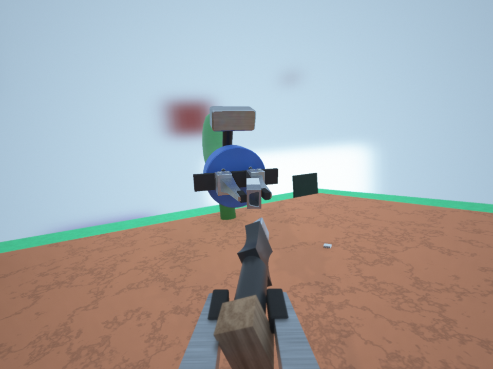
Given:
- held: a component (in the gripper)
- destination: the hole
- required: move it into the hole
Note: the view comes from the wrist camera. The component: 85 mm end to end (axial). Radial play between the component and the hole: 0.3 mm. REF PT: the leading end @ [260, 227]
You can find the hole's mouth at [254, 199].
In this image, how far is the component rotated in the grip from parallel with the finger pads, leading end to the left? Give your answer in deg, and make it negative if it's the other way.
-7
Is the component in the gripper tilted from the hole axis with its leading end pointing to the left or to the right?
right
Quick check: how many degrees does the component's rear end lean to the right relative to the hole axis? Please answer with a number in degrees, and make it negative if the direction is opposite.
-7
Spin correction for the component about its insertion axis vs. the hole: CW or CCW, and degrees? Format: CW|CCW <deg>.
CW 22
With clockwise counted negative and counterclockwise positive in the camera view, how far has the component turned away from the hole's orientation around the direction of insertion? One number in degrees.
+22°
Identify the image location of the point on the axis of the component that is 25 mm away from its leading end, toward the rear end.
[257, 247]
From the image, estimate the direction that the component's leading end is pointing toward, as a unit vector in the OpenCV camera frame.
[0.12, -0.27, 0.95]
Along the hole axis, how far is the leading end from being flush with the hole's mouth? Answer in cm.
Can't tell exactly from this far: roughly 4.40 to 6.50 cm. A closer look would help.
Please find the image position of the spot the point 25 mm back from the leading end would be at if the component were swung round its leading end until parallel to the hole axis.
[263, 247]
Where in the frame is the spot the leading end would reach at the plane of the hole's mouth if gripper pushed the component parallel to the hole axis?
[256, 200]
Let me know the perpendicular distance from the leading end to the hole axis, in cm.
0.25
